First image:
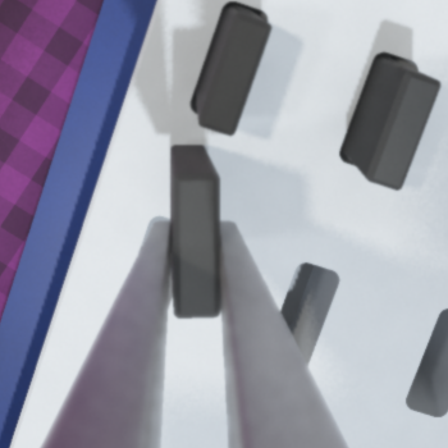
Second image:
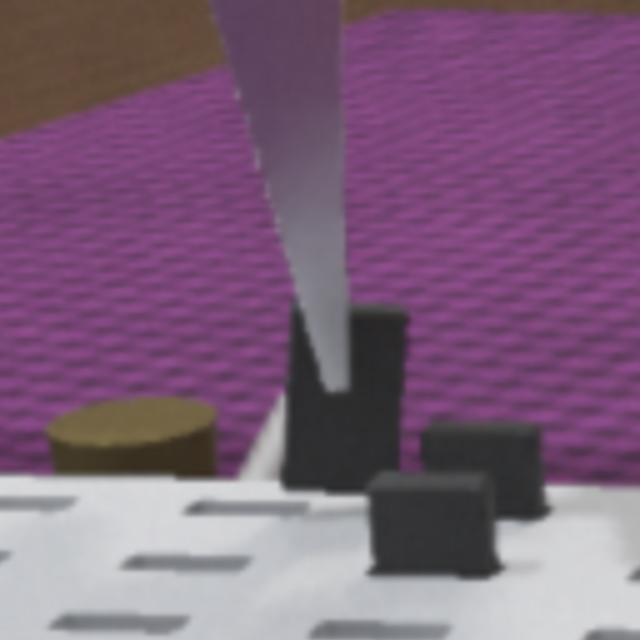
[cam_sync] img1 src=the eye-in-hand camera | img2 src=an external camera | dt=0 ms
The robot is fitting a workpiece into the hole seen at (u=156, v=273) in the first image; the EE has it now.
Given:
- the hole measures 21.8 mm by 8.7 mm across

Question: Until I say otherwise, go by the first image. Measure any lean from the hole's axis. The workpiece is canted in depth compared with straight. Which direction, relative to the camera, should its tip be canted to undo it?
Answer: Toward the camera
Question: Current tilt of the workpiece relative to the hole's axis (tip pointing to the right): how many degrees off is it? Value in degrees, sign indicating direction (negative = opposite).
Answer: -1
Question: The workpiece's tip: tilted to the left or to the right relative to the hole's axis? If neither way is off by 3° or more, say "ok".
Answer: ok
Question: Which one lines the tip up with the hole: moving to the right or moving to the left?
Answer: Left
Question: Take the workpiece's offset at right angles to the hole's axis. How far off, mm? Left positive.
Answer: -5.2 mm
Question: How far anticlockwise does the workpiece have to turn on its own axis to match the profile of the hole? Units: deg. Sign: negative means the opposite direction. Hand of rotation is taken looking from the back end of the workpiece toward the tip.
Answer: -19
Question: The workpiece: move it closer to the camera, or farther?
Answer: Farther
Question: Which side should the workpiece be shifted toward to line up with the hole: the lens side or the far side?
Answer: the far side
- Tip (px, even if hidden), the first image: (187, 198)
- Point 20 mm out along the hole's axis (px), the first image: (151, 330)
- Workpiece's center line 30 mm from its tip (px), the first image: (196, 242)
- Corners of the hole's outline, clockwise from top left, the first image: (152, 213), (196, 227), (160, 332), (116, 318)
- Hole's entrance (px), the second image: (245, 508)
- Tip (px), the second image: (338, 491)
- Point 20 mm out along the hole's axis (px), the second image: (235, 394)
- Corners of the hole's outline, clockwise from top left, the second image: (176, 515), (194, 499), (315, 501), (298, 517)
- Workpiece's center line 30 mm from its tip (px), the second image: (349, 318)
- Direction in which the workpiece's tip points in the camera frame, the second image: [-0.06, 0.97, 0.24]
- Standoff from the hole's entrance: 3.5 mm
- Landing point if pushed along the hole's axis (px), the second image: (340, 511)
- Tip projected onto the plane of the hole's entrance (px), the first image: (187, 191)
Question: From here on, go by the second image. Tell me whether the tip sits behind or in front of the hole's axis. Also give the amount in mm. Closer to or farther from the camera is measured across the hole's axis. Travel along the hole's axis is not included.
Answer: In front, 6.4 mm
